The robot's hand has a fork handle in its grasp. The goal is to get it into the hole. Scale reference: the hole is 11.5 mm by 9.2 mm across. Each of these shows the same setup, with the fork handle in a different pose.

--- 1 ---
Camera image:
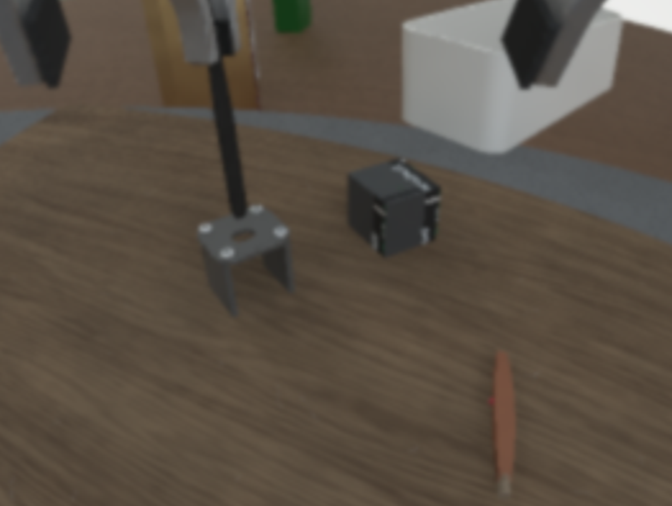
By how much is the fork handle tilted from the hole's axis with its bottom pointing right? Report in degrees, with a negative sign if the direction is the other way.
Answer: 0
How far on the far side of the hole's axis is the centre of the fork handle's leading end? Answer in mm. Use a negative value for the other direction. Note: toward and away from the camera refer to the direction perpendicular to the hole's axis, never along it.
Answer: 0
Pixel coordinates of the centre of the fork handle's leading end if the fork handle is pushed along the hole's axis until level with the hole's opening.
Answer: (243, 234)

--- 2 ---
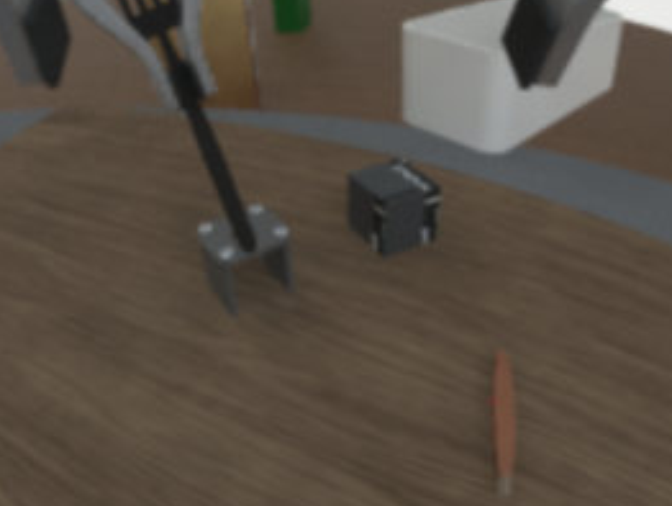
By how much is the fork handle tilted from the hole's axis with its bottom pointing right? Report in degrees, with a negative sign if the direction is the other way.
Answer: 11
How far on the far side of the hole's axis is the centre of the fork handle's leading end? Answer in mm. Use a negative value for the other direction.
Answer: -13
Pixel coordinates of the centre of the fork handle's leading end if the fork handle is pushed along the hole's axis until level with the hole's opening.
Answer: (250, 251)

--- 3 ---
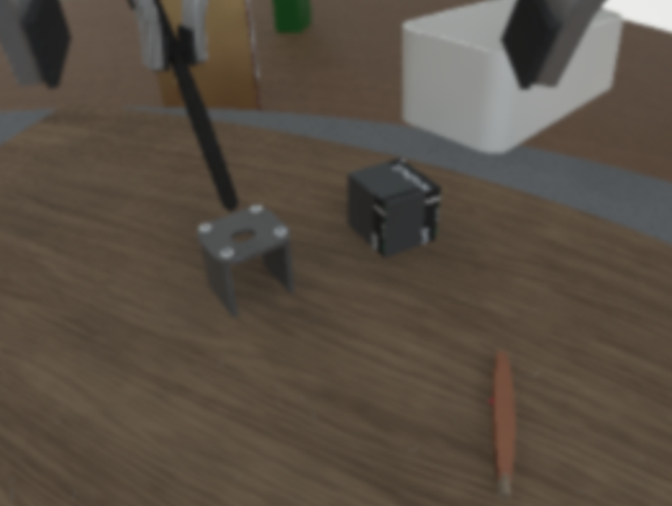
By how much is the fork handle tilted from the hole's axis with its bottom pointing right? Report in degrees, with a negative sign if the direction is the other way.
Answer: 9
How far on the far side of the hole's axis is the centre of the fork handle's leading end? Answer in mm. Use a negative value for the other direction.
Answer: 8
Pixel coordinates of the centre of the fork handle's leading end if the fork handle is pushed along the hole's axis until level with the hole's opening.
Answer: (235, 226)

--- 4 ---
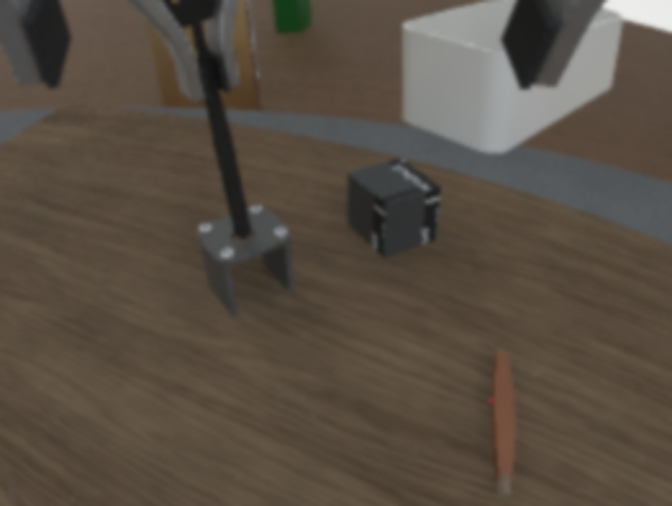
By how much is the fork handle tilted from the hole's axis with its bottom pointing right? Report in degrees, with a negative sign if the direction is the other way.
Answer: 3
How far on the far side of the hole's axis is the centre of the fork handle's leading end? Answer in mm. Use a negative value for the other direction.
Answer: -1
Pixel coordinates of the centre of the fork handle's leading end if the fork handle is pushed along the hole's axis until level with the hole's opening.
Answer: (244, 236)

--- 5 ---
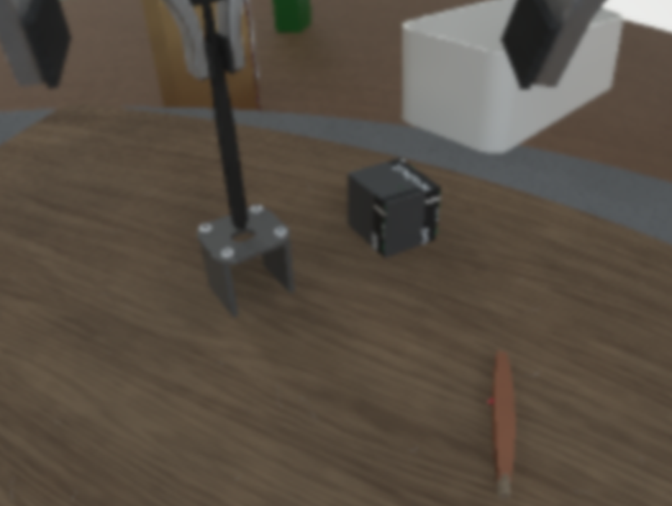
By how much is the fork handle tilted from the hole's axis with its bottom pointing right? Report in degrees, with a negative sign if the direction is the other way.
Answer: 0
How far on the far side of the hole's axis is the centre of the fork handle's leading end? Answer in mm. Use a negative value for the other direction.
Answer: 1
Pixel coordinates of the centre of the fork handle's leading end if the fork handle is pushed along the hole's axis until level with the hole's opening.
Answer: (242, 234)

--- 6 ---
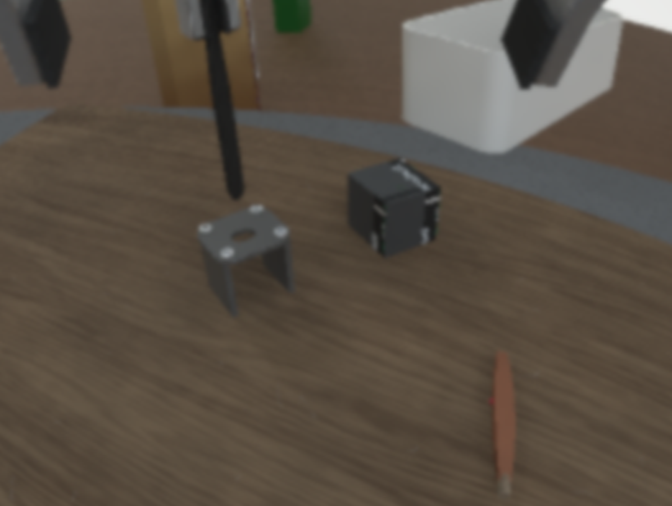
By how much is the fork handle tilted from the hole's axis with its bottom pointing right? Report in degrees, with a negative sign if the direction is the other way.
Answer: 0
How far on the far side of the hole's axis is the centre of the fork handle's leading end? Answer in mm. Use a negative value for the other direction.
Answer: 0
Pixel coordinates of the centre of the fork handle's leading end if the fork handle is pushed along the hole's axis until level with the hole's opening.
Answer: (242, 235)

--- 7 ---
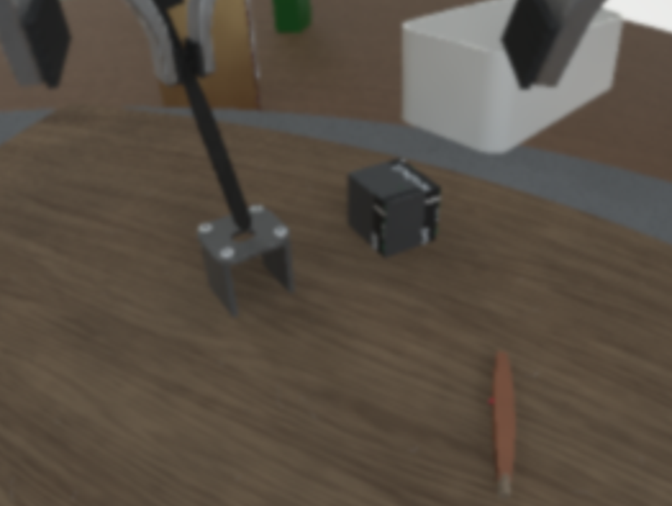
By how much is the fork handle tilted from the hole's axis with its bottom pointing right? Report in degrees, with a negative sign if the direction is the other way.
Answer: 10
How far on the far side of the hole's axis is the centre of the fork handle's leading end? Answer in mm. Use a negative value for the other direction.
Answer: -1
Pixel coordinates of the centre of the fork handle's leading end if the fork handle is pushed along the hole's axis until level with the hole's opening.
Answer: (247, 236)

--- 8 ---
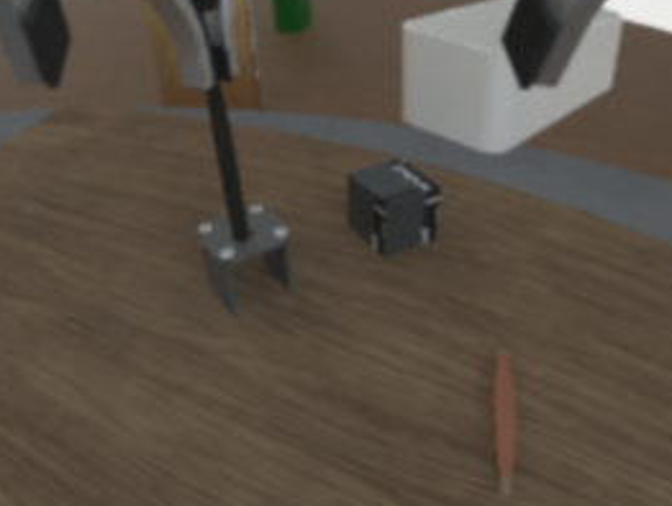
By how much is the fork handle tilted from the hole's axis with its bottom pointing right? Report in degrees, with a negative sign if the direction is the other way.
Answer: 2
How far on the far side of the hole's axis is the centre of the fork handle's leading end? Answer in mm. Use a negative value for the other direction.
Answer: -5
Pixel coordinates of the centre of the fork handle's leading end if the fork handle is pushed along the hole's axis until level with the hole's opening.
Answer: (242, 241)
